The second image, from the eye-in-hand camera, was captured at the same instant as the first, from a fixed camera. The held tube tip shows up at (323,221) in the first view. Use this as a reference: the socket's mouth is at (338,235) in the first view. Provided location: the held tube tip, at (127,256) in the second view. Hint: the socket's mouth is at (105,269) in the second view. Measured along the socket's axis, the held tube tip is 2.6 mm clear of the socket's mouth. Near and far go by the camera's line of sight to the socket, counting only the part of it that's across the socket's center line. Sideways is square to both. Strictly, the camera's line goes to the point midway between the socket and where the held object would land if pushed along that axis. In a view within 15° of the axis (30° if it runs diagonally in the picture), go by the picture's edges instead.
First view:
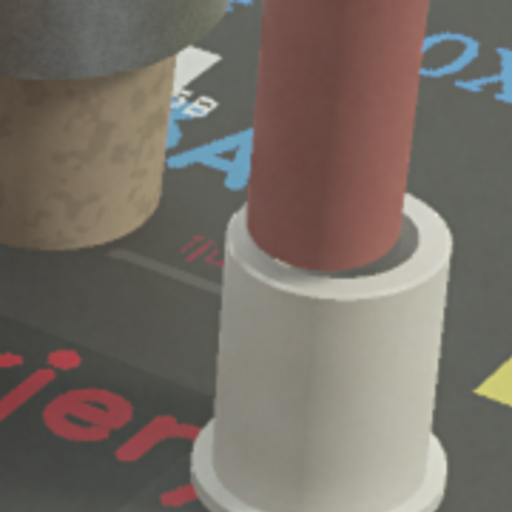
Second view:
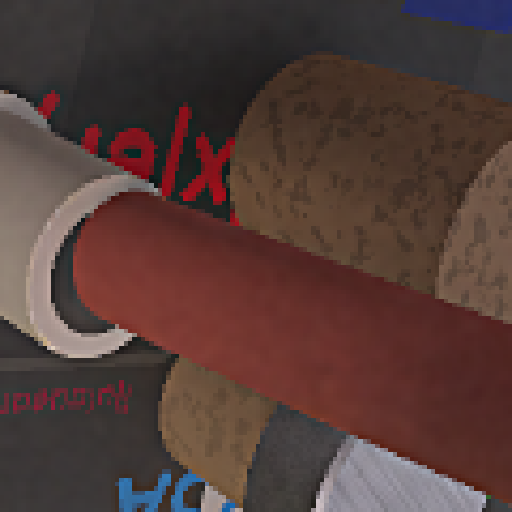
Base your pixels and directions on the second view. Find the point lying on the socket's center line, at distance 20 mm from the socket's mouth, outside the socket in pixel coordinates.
(220,334)
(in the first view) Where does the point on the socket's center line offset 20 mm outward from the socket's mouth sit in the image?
(354,54)
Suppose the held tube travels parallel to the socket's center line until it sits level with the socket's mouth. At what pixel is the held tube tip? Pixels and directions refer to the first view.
(321,245)
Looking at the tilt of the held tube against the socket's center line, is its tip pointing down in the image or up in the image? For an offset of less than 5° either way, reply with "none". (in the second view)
none
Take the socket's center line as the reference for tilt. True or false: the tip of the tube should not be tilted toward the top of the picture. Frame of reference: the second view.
False
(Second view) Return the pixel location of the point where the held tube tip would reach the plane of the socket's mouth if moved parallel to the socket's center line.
(113,248)
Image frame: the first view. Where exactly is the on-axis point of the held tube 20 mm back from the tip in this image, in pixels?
(340,53)
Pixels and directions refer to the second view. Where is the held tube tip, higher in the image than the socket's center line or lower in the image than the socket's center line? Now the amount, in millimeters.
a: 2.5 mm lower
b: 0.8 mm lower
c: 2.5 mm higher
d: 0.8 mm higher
c
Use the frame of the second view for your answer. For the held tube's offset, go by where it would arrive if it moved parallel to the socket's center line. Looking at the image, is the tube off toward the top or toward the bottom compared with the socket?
It's off toward the top of the image.
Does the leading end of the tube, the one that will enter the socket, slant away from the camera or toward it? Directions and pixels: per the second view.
away
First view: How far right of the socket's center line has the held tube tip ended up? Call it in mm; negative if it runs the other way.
-1.6
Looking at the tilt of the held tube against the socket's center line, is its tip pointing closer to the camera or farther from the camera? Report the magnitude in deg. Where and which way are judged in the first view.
Farther, 7°
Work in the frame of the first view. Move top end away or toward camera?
away
